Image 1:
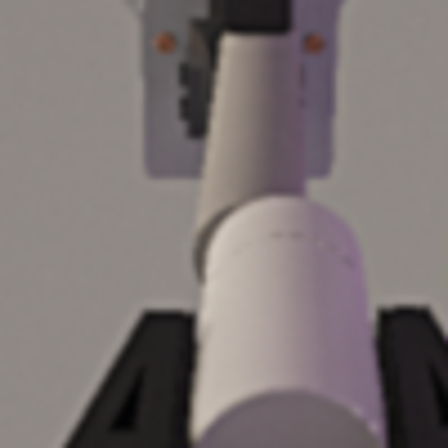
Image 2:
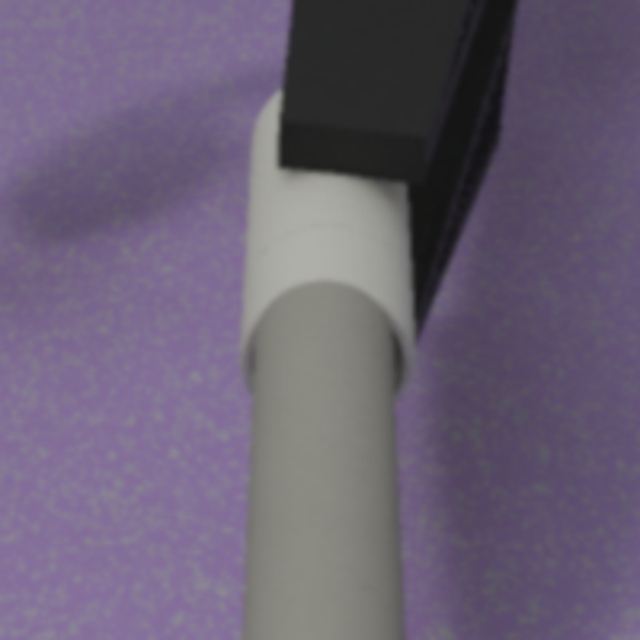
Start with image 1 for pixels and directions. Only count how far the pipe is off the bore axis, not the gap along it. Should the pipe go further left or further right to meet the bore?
right
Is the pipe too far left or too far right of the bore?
left
